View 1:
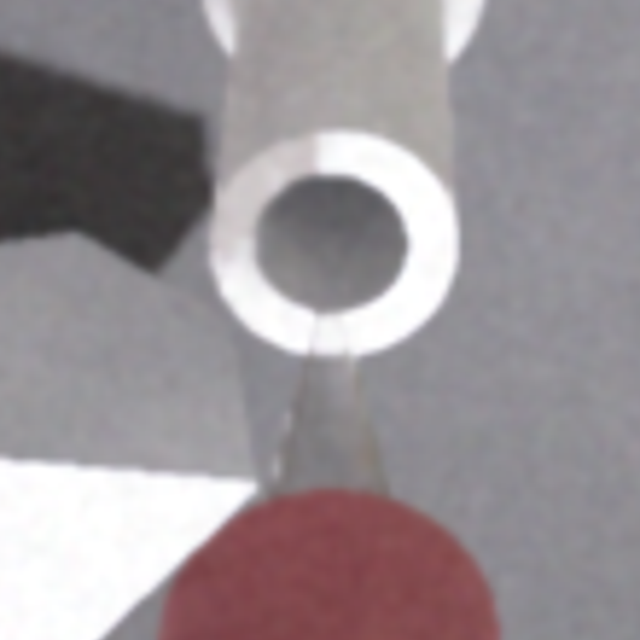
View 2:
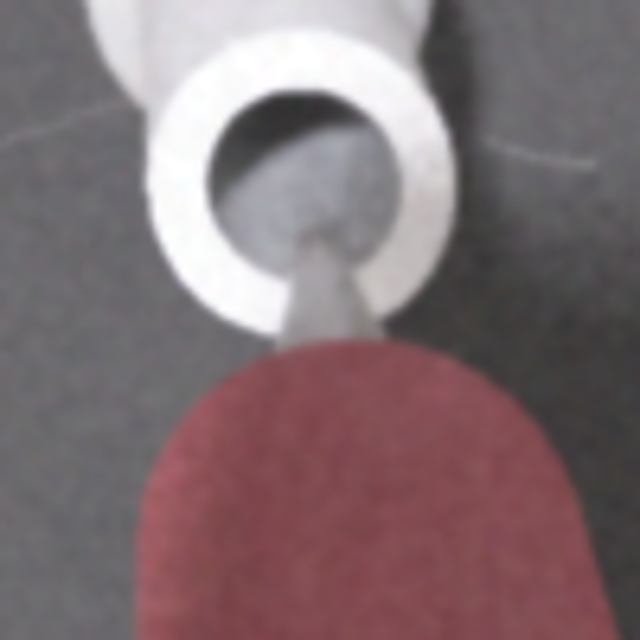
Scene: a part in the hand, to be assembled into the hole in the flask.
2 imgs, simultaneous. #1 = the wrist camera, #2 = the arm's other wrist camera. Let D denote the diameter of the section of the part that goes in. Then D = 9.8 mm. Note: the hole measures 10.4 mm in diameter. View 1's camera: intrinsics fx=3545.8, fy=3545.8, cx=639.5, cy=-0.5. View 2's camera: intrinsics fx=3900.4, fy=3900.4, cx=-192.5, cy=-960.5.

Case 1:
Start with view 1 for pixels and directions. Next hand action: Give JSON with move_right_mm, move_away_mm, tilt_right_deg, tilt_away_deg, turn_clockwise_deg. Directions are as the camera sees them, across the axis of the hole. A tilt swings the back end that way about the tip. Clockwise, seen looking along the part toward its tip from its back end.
{"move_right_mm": 0.0, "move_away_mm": 0.0, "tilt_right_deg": -1, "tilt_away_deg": 2, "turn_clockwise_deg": 0}
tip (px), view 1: [329, 321]
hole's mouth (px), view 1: [332, 244]
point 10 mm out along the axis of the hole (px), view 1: [330, 313]
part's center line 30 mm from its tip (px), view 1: [329, 554]
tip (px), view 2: [315, 245]
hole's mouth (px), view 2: [302, 185]
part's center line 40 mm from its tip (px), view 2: [361, 567]
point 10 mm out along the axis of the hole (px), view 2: [314, 238]
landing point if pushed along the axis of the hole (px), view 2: [302, 185]
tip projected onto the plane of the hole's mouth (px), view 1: [332, 244]
